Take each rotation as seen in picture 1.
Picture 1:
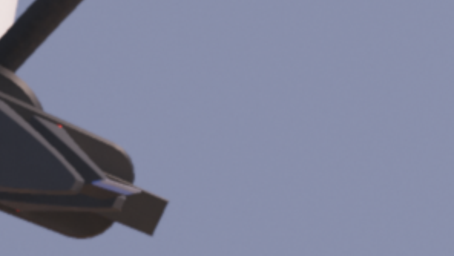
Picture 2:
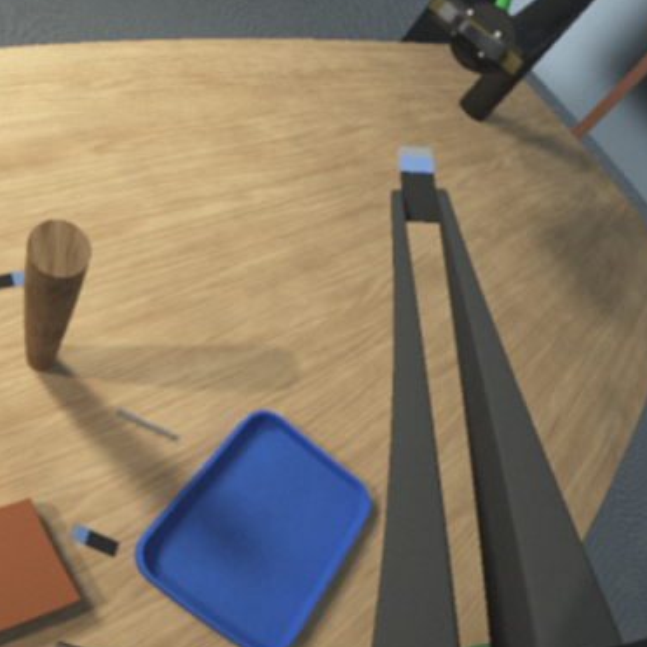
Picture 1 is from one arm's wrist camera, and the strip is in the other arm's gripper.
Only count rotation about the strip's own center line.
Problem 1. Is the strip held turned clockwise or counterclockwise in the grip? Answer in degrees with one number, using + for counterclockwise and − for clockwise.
+5
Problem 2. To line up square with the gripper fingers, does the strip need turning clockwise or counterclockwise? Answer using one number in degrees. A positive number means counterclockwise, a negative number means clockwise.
-5
